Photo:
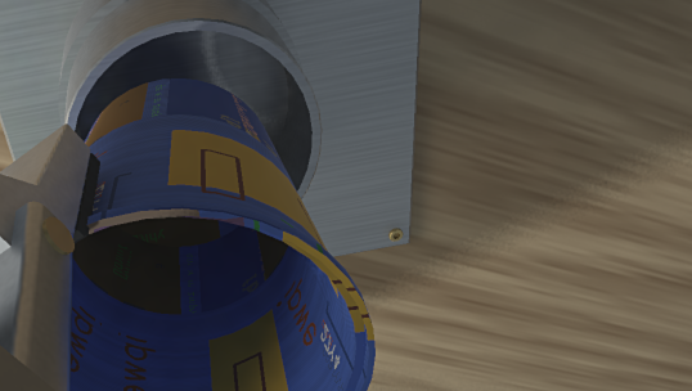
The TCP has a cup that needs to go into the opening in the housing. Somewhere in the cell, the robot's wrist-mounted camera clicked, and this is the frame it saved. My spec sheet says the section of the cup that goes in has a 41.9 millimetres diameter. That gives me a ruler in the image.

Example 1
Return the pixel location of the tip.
(178, 170)
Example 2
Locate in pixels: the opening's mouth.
(194, 153)
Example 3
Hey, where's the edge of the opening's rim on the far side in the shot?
(214, 251)
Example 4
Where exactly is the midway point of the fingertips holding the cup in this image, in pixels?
(175, 303)
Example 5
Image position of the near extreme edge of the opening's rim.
(169, 34)
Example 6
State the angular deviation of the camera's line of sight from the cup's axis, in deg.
29.2
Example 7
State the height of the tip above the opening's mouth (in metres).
0.0022
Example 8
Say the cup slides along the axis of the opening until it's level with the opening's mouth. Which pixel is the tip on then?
(177, 165)
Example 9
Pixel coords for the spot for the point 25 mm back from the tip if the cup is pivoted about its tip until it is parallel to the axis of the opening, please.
(189, 228)
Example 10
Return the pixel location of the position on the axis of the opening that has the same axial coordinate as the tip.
(195, 158)
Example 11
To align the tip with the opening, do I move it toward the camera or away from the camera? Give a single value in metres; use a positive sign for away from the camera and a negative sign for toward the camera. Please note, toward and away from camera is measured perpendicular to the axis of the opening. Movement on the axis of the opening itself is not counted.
-0.0020
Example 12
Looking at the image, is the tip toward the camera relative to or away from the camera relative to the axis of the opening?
away
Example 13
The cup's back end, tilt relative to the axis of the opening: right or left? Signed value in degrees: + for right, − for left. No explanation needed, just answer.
-5.5
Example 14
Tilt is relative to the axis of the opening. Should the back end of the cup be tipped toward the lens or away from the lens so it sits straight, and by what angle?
Toward the lens, 1.8°
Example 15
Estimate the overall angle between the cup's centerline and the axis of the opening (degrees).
5.8
